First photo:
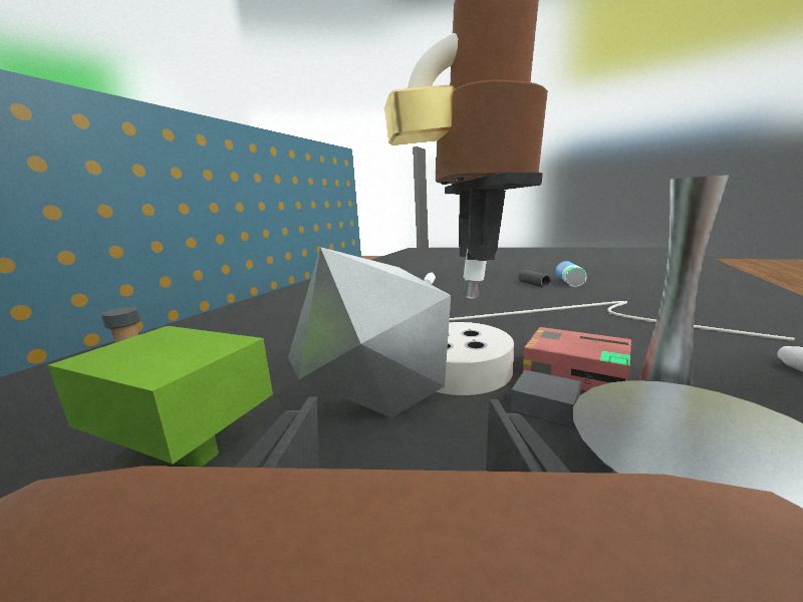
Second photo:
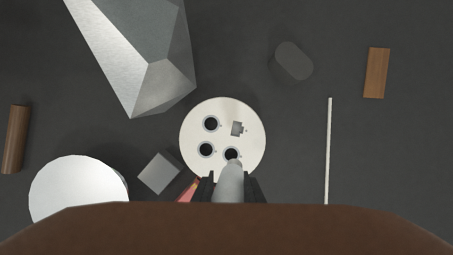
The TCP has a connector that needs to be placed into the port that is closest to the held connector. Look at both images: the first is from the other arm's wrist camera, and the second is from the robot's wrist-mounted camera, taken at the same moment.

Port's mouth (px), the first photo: (471, 333)
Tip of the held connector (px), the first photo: (470, 296)
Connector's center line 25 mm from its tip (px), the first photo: (475, 262)
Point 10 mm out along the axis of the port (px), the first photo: (470, 320)
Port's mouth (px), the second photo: (231, 154)
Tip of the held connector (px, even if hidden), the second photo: (234, 165)
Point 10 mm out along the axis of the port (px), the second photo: (231, 157)
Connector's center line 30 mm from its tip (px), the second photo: (229, 190)
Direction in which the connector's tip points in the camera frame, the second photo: [0.12, -0.17, 0.98]
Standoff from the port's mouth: 27 mm
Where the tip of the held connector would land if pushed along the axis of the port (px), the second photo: (233, 155)
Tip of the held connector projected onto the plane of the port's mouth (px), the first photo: (470, 332)
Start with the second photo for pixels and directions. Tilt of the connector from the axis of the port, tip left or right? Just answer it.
Right
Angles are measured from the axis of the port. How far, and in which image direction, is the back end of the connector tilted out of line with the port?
7° to the left
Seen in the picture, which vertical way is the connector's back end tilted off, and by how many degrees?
Down, 6°
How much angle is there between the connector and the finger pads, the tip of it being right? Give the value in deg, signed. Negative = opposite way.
6
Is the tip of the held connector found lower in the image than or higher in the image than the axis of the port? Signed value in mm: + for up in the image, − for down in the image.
-1
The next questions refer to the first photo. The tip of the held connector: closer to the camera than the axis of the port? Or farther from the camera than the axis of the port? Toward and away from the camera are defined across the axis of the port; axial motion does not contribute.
Farther
